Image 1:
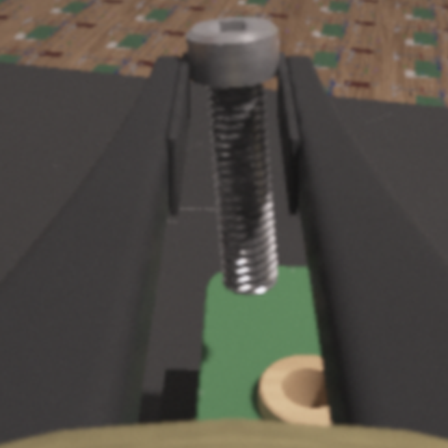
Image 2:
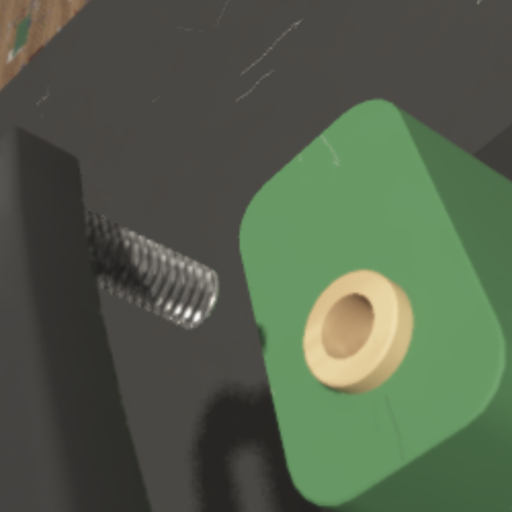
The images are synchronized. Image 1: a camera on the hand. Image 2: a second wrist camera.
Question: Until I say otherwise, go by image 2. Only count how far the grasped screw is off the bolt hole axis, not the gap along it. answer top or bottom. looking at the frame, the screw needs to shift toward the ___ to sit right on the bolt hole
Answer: top
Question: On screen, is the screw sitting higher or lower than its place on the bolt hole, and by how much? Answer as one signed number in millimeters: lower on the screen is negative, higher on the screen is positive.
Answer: -7.0 mm
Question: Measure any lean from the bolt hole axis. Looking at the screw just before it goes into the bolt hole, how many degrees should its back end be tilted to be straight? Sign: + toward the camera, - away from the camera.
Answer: +7°
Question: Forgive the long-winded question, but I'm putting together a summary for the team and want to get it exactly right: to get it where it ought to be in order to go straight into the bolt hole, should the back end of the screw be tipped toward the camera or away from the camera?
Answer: Toward
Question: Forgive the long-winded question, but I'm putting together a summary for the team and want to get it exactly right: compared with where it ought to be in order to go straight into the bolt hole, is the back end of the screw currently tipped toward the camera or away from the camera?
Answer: Away
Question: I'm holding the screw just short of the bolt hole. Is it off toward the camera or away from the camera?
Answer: It's off away from the camera.
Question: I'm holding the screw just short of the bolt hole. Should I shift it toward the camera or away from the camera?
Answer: I should shift it toward the camera.
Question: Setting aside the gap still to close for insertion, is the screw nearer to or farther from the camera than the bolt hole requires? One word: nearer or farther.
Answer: farther
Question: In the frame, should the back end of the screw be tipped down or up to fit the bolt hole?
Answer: up
